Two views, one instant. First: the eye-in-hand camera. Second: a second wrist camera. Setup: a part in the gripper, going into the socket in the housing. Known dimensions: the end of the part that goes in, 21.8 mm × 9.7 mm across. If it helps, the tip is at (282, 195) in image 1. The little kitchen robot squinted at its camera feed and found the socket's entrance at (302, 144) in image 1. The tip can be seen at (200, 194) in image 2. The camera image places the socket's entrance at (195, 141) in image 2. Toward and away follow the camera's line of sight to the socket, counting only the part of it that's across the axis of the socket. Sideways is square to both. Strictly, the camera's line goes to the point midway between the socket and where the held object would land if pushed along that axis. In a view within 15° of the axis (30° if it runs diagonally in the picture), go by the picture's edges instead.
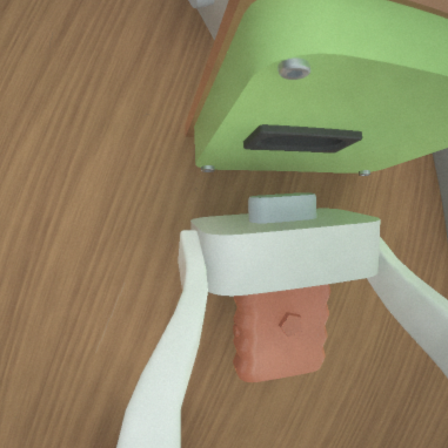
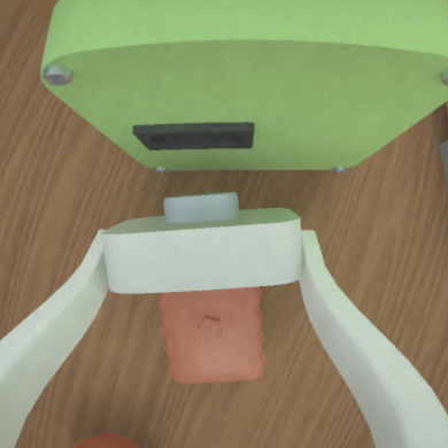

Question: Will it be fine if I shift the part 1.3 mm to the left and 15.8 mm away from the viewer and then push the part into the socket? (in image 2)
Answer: No. That move goes the wrong way. Tilt the part's back end 5° to the left and 11° toward the viewer, pivoting on its tip. Shift the part 1.3 mm to the left and 15.8 mm toward the viewer. Then guide it straight in.
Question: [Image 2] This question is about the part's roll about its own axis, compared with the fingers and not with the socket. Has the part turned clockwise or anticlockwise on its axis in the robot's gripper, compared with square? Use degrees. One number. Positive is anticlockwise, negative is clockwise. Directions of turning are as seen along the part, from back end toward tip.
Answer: 0
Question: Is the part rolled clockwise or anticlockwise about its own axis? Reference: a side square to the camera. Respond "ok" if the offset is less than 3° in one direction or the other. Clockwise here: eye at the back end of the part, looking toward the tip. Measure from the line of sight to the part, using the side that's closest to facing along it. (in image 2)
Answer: anticlockwise
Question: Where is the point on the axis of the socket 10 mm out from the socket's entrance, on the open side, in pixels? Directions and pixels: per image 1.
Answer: (305, 181)
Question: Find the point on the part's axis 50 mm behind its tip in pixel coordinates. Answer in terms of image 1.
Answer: (280, 347)
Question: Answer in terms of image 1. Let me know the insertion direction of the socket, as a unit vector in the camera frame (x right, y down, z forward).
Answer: [0.00, -1.00, 0.07]
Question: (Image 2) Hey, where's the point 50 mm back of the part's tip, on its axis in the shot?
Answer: (214, 351)
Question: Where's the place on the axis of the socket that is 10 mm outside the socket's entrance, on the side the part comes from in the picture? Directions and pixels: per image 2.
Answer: (195, 179)
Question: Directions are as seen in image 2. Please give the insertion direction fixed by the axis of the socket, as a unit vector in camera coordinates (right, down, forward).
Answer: [0.00, -1.00, 0.07]
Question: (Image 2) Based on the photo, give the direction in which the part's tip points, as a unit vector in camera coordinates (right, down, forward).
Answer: [-0.07, -0.99, -0.12]
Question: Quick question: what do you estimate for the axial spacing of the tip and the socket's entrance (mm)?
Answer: 11.7 mm
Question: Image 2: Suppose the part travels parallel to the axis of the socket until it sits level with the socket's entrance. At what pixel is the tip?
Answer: (200, 155)
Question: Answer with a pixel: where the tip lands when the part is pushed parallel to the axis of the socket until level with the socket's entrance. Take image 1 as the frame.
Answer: (280, 156)
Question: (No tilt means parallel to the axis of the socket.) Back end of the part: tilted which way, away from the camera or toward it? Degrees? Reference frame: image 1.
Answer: Away from the camera, 12°
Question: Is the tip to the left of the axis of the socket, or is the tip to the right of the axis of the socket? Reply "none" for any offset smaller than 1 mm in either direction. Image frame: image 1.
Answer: left
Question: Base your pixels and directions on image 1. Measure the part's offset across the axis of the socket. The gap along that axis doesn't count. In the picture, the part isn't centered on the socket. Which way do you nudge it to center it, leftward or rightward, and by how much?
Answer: Rightward, 6.7 mm
